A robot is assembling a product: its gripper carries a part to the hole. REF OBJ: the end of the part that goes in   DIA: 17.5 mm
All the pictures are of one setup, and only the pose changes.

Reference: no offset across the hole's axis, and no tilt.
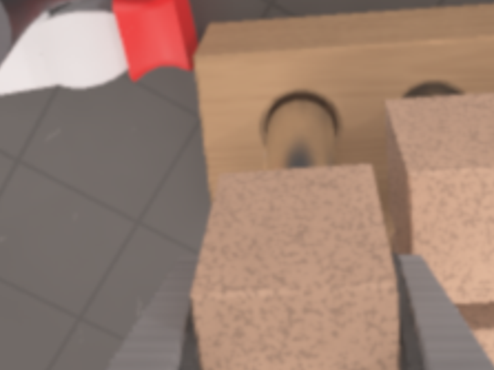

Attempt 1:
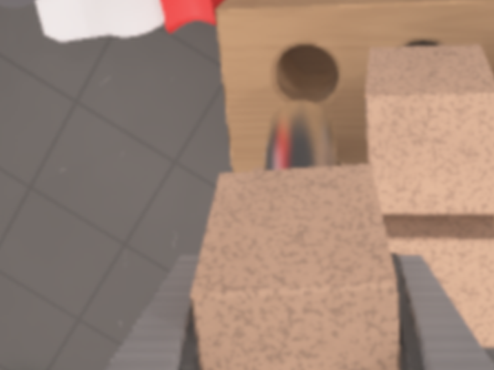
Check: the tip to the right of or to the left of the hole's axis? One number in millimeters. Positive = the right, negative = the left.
3.3
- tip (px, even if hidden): (301, 128)
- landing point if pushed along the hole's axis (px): (312, 90)
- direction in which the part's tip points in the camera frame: [0.00, -0.26, 0.97]

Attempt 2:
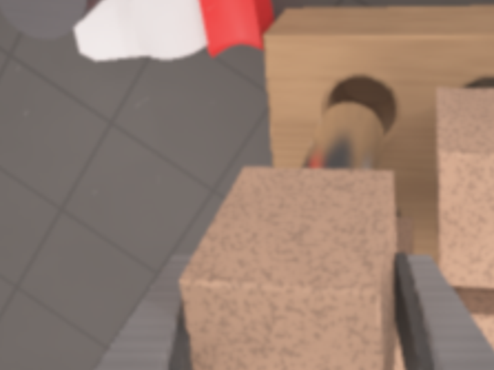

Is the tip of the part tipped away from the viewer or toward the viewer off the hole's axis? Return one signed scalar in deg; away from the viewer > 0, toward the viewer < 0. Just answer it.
0

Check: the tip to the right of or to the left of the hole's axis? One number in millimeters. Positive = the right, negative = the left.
-1.2
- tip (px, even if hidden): (351, 130)
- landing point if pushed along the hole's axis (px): (354, 117)
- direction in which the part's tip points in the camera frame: [0.19, -0.25, 0.95]

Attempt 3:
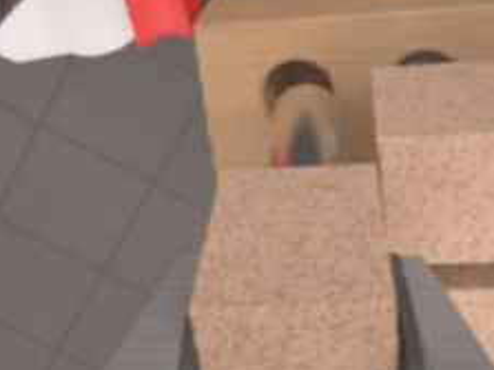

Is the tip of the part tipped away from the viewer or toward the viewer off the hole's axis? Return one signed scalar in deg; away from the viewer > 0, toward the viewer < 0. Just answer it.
-1

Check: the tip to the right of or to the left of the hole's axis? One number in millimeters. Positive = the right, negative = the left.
3.3
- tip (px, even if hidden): (307, 111)
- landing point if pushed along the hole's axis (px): (308, 98)
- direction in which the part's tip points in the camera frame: [0.02, -0.34, 0.94]

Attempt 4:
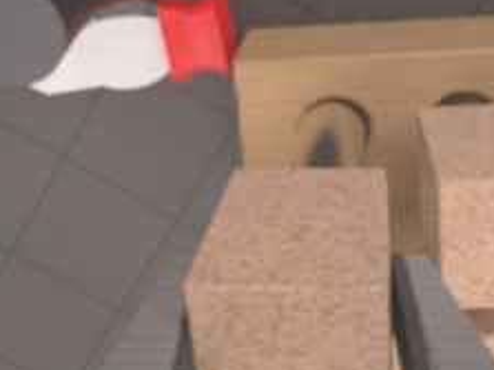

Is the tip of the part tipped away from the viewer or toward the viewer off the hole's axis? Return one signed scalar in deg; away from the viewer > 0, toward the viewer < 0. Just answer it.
0

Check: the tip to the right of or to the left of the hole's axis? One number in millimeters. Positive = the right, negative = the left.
-0.9
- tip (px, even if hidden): (332, 130)
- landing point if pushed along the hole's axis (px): (332, 123)
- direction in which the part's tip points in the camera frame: [0.11, -0.25, 0.96]

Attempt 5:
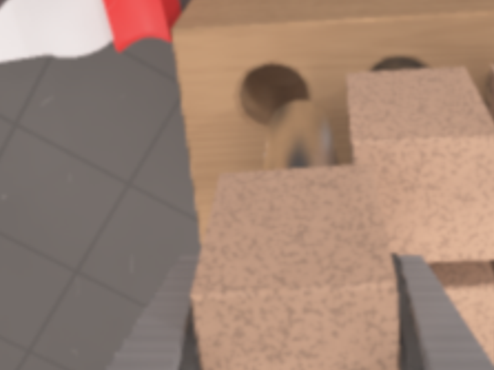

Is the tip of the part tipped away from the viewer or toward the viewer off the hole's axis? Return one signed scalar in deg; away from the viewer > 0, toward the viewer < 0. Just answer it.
3

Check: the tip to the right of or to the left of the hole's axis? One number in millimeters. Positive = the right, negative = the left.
8.4
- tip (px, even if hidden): (301, 128)
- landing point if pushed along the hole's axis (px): (302, 110)
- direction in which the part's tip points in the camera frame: [0.00, -0.26, 0.97]

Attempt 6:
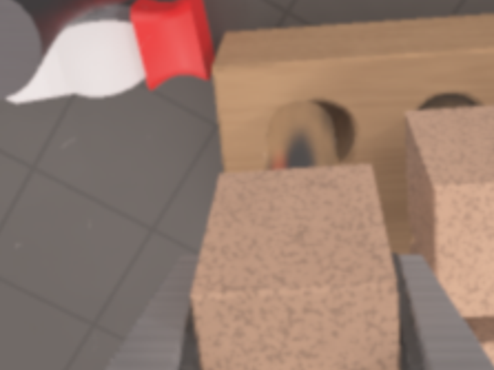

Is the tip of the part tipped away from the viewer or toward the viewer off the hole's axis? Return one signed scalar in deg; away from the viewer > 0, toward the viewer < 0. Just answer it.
0

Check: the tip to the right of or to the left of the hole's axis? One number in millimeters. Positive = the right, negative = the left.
-4.7
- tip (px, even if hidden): (301, 128)
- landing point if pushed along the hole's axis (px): (301, 127)
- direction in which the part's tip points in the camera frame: [0.00, -0.26, 0.97]
